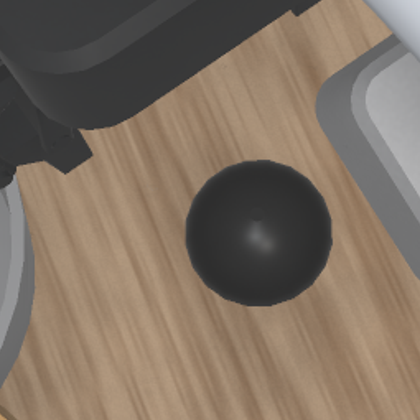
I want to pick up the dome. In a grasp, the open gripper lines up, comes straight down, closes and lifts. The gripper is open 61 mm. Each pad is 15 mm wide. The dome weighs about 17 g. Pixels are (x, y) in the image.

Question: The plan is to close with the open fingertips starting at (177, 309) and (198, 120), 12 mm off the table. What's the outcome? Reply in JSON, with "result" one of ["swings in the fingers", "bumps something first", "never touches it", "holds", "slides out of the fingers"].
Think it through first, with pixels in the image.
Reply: Way in: clear.
The fingers overlap it by 7 mm from their tips.
They meet a corner or a slope.
That's too steep for friction to hold.
Answer: {"result": "slides out of the fingers"}
